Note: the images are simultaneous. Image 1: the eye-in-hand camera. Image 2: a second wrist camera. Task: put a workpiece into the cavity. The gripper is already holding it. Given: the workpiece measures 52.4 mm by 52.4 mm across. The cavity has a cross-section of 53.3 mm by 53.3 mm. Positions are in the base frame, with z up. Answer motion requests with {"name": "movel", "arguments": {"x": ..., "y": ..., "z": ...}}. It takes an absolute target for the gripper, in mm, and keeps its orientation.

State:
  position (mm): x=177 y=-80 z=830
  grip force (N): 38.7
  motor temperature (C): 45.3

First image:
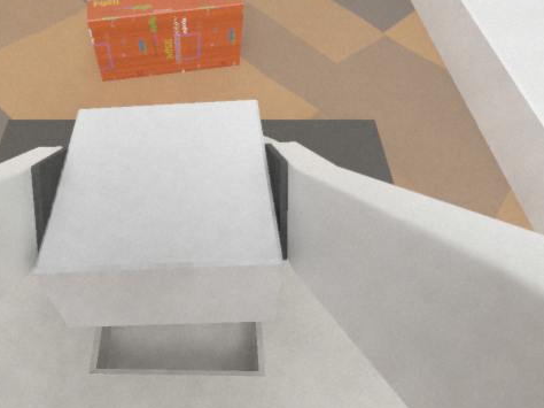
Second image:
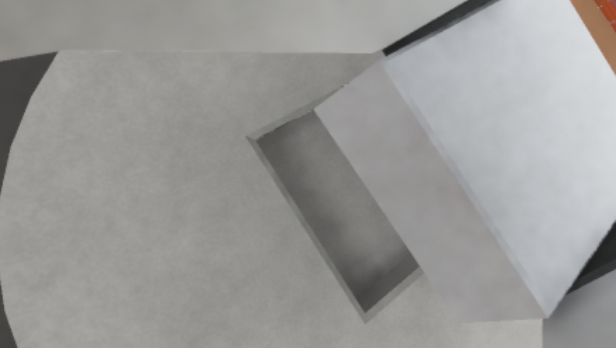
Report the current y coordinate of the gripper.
-80 mm
